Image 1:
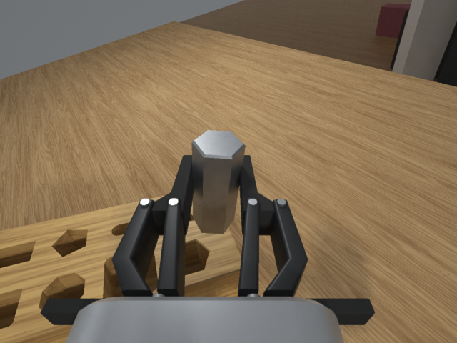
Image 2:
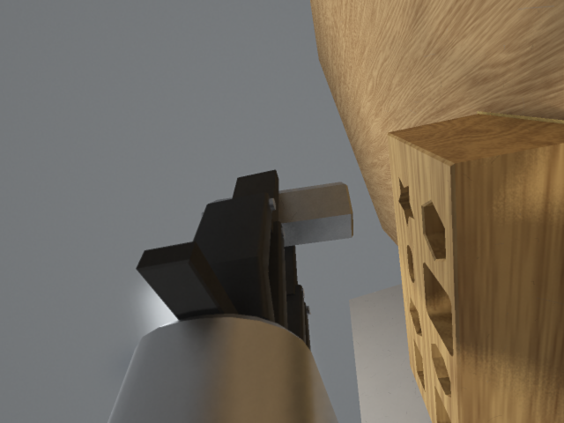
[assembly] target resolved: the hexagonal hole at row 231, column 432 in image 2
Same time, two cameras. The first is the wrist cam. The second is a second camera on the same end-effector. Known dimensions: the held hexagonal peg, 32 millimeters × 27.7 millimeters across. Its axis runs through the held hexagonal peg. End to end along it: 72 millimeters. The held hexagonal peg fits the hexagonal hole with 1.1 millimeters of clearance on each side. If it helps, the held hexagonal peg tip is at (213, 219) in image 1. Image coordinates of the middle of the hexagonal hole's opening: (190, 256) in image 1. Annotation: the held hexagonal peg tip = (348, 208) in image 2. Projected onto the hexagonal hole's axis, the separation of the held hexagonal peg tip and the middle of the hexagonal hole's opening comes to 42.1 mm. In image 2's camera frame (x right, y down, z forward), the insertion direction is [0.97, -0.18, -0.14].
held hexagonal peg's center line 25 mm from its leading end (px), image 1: (215, 197)
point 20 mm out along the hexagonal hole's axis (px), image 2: (394, 237)
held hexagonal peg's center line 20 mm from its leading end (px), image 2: (310, 213)
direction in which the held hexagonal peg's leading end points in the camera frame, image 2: [0.99, -0.14, -0.08]
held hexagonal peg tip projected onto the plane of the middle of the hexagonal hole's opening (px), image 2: (431, 193)
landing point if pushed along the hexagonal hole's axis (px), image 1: (214, 250)
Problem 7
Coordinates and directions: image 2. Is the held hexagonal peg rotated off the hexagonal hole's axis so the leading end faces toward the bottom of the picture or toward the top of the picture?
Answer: down
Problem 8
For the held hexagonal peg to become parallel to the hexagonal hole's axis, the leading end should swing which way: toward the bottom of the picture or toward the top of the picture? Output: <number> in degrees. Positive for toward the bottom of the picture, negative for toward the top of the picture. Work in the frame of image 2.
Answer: -2
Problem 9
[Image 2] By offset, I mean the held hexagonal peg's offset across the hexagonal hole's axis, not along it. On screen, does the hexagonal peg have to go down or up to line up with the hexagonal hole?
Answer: Down
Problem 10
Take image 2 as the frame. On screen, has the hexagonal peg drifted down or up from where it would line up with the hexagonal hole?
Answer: Up
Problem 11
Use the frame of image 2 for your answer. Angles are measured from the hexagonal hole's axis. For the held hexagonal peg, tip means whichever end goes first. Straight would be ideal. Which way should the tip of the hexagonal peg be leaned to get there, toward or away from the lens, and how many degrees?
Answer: Toward the lens, 4°
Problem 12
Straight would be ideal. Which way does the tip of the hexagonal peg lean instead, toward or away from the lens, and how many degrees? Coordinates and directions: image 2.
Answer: Away from the lens, 4°
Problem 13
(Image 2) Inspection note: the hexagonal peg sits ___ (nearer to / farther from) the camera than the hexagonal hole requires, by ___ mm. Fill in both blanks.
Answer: Nearer to, 10 mm
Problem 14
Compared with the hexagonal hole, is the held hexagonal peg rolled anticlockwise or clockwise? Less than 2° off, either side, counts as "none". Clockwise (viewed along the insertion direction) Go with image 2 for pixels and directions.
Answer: clockwise
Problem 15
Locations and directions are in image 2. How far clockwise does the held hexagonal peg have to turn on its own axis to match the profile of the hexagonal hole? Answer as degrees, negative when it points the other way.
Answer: -19
